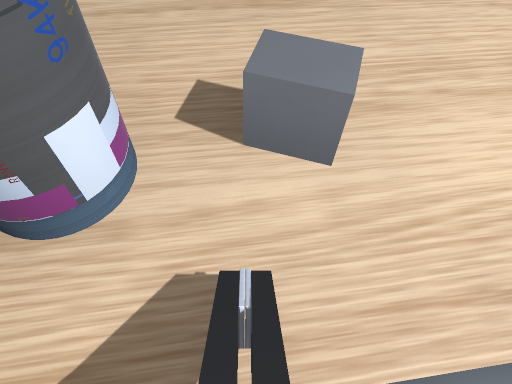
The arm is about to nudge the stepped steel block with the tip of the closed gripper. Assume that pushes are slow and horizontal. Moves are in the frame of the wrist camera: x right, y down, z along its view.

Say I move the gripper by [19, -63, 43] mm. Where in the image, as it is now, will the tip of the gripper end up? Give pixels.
[289, 122]

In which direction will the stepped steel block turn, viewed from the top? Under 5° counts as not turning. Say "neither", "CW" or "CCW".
neither
